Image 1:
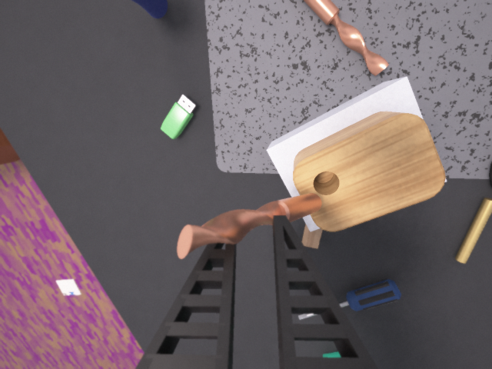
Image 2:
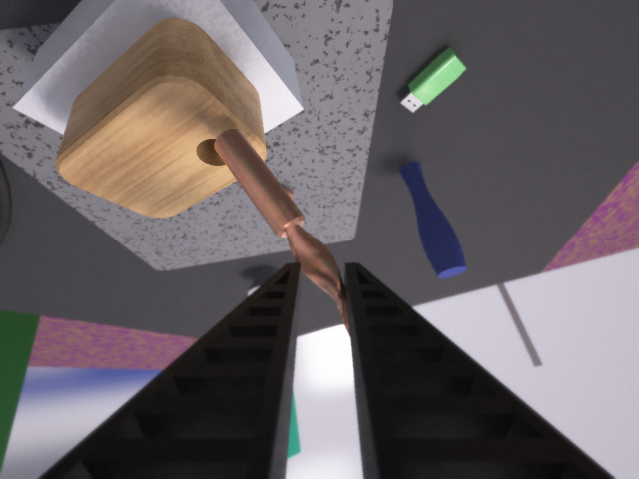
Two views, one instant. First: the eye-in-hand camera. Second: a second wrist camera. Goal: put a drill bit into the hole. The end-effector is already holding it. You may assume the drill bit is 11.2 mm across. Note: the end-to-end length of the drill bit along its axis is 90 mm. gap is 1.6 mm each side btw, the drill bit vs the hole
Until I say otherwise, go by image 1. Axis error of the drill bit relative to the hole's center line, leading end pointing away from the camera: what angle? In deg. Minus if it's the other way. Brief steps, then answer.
Leading end at [312, 202]
50 mm back along its center line: [265, 217]
If it were straight, that would be at [321, 254]
The difference has a component of 38.1 px toward the camera
At about 2.3 px/mm, that's 38.1 / 2.3 = 16.6 mm
Its tail end leans asin(16.6 / 50) = 19° that way, so its leading end points away from the camera
Answer: 19
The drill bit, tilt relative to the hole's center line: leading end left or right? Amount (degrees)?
Right, 21°
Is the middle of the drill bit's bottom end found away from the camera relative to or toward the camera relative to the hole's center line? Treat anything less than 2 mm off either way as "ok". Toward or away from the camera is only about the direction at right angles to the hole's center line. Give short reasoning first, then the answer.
Image 1: leading end at [312, 202], hole at [326, 183]
Image 2: leading end at [226, 138], hole at [215, 152]
Let g be the gap along the axis, d the offset away from image 1's camera, and s the offset to the right in image 1
s ≈ -9.7 mm
In image 1 it looks 8.0 mm out along the axis: 0.33 g + 0.94 d + 0.1 s = 8.0
In image 2 it looks -5.0 mm out along the axis: 0.71 g - 0.59 d + 0.39 s = -5.0
Solving: g = 4.8 mm, d = 7.9 mm
Answer: Away
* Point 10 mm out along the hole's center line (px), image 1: [328, 189]
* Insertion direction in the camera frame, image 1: [0.20, -0.32, 0.93]
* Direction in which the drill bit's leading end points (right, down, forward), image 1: [0.61, -0.06, 0.79]
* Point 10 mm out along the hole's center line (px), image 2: [216, 172]
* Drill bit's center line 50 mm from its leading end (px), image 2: [309, 251]
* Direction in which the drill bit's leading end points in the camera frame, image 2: [-0.59, -0.79, 0.19]
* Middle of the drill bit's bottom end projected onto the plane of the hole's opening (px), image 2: [226, 129]
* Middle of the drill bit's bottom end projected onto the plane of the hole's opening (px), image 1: [312, 199]
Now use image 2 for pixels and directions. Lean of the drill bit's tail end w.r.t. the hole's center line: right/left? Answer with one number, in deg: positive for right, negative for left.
29
